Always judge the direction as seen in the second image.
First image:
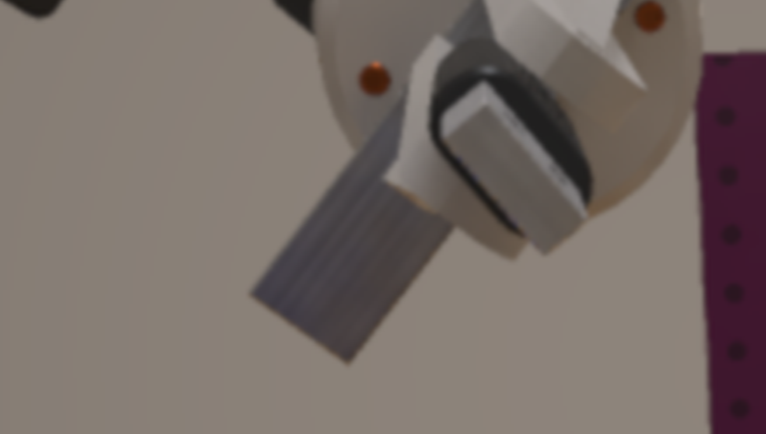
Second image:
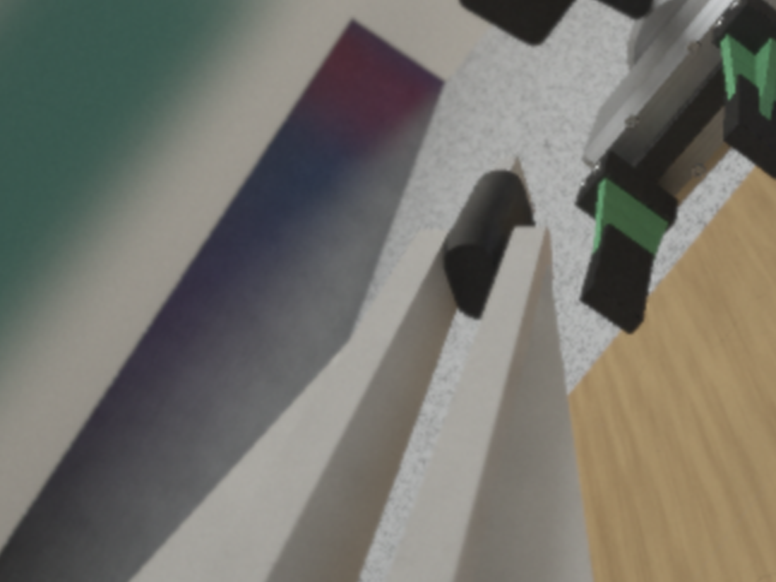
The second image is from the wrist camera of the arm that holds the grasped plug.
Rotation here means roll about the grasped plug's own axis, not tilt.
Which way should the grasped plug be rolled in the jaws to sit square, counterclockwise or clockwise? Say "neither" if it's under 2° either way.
clockwise
